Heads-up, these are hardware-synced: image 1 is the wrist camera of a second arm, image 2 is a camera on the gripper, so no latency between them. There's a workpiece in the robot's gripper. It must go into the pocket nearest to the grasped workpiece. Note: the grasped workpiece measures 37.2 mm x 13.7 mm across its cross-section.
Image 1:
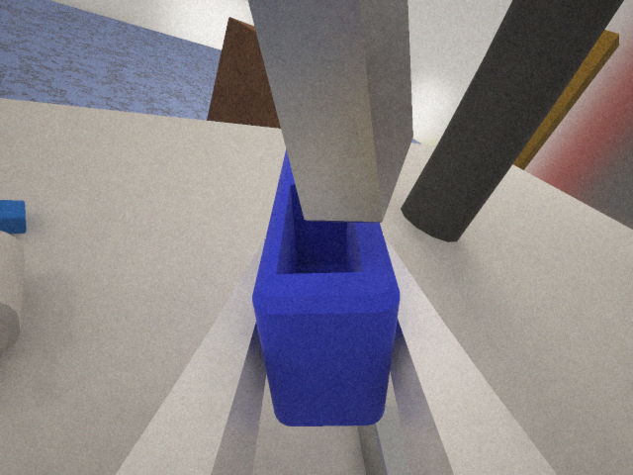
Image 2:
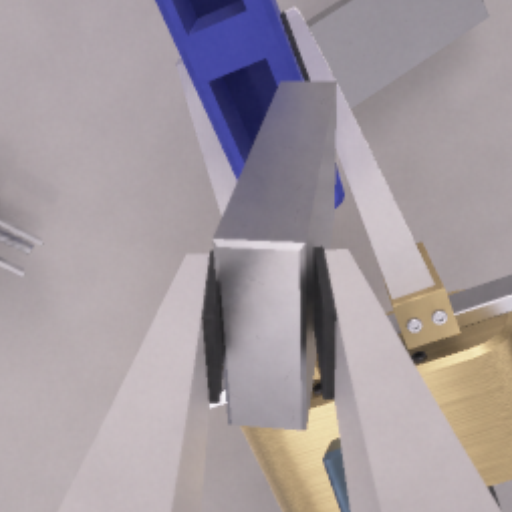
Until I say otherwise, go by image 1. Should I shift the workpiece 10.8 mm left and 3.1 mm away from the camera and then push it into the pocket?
Not yet. Swing the workpiece's rear end 9 degrees right, pivoting on its tip. Twist it 20 degrees counterclockwise, as seen from its rear end. Then make that move, and slide it straight in.
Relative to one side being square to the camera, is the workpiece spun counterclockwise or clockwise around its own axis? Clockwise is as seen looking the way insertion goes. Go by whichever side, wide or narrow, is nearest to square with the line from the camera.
Clockwise
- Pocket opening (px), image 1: (319, 219)
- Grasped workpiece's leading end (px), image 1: (367, 175)
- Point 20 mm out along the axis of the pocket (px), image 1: (316, 135)
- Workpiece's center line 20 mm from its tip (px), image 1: (355, 71)
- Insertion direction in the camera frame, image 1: [0.04, 0.83, 0.56]
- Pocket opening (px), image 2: (265, 137)
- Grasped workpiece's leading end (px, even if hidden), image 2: (309, 150)
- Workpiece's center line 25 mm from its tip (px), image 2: (299, 192)
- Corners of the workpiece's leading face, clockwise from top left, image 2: (284, 83), (333, 83), (331, 212), (287, 211)
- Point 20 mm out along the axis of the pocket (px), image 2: (265, 162)
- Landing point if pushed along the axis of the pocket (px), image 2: (306, 136)
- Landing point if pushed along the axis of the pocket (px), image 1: (365, 226)
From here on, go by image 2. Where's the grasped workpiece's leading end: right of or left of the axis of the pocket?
Right
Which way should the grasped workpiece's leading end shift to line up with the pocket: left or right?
Left
